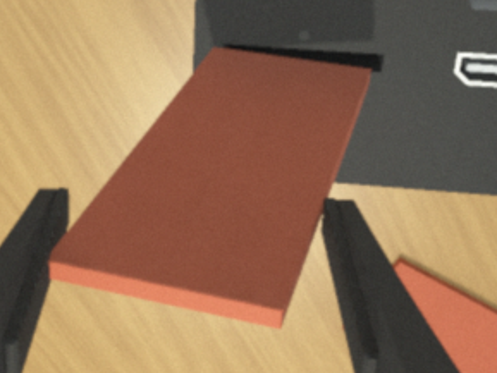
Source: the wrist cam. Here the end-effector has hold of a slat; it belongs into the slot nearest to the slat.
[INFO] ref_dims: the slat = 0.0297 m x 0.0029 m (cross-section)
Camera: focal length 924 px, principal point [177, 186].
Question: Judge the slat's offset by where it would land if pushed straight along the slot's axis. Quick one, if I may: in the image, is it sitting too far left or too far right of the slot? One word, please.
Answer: left

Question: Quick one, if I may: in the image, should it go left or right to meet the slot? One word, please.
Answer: right

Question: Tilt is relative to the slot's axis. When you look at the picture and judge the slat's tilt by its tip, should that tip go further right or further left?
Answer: The tip should go further left.

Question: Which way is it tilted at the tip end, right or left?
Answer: right

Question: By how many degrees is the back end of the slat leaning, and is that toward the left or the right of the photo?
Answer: 11°, toward the left.
